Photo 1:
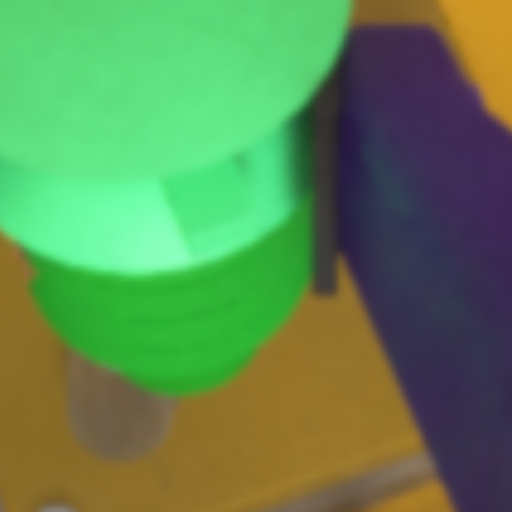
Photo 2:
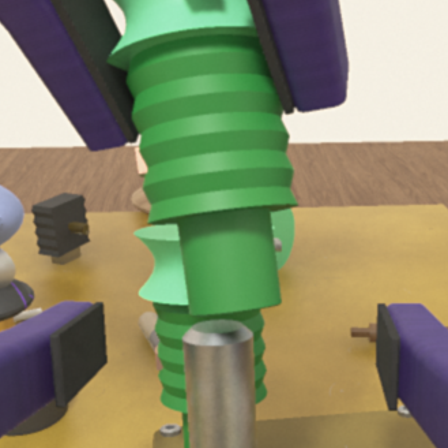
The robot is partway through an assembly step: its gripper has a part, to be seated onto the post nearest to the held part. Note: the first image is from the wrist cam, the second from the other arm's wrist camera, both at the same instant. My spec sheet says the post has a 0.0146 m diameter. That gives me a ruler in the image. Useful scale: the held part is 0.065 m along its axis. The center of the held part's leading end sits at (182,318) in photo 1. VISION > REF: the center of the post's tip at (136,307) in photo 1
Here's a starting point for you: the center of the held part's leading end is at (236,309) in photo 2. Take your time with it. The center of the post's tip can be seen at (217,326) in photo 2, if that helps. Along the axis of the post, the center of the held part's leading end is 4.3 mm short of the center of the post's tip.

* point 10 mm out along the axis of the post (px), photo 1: (140,280)
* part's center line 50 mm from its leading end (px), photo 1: (143,81)
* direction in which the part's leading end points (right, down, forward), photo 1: [0.03, 0.51, 0.86]
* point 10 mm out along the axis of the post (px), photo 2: (214,279)
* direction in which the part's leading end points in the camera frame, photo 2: [0.13, 0.99, 0.11]
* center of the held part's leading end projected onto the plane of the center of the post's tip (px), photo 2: (237,330)
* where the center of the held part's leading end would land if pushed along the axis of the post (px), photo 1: (180,329)

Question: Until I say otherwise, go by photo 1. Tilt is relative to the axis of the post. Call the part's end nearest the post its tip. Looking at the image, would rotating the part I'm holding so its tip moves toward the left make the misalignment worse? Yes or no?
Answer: No

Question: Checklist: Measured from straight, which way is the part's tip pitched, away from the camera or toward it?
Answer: The tip is pitched 7.1° toward the camera.

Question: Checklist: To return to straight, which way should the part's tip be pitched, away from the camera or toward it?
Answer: The tip should be pitched 7.1° away from the camera.

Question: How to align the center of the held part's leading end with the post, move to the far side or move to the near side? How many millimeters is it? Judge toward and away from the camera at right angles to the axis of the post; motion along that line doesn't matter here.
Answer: far side, 1.6 mm

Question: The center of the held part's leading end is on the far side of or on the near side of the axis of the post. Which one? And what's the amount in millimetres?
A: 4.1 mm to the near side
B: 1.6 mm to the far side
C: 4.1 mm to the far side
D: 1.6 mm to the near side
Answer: D

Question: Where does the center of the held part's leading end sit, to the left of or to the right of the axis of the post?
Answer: right

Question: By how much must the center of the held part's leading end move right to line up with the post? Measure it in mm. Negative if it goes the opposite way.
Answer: -5.3

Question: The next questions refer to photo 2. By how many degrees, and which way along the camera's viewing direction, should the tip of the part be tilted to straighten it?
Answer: 10.5° away from the camera

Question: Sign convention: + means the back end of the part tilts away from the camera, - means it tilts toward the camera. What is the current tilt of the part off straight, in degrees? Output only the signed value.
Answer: +10.5
